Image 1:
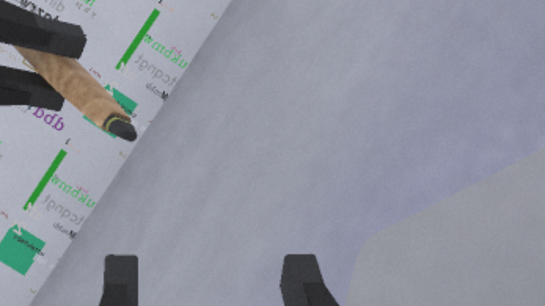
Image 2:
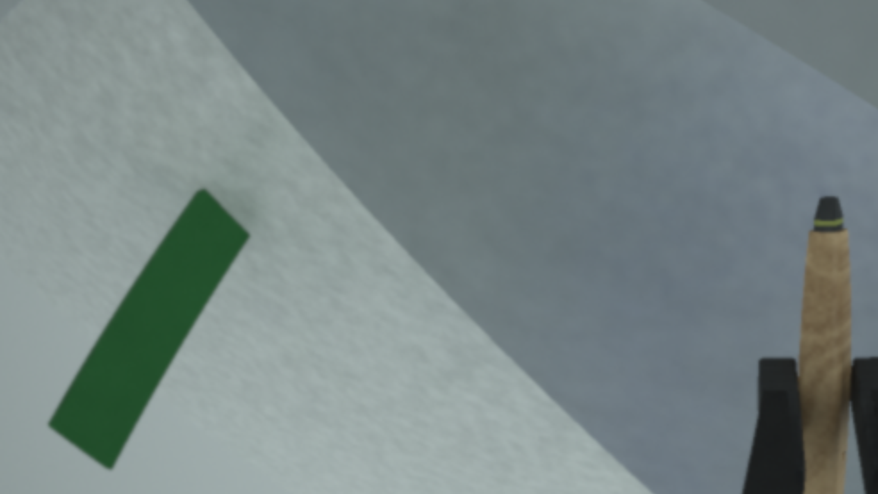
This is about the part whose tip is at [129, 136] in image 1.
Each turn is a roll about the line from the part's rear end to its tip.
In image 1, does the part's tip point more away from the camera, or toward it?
Toward
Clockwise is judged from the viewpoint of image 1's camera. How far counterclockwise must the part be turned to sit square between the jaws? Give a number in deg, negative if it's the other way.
18.5
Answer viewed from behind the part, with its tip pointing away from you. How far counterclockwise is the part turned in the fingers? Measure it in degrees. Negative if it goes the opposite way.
18.5
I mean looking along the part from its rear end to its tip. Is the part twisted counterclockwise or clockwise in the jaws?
Counterclockwise
